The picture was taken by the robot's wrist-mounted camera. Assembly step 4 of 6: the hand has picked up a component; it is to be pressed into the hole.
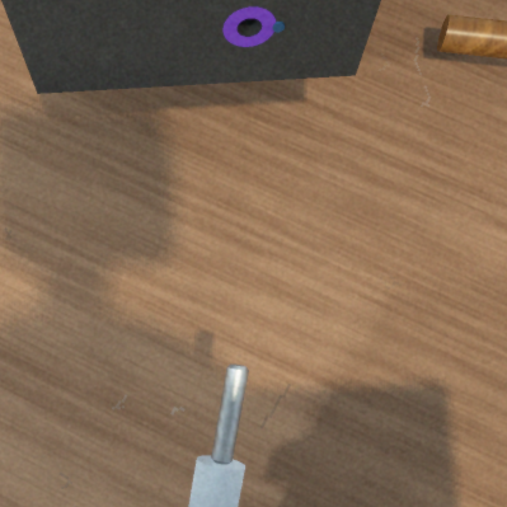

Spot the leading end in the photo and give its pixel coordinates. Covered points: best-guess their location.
(238, 365)
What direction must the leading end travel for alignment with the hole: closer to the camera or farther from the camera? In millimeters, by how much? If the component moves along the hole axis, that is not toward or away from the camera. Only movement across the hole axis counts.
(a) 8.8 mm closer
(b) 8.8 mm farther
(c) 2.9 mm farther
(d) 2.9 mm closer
a
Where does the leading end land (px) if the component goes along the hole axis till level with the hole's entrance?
(228, 65)
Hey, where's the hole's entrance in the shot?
(249, 27)
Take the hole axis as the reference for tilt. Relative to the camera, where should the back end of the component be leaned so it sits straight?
Toward the camera
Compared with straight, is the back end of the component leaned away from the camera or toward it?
Away from the camera
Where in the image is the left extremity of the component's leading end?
(230, 364)
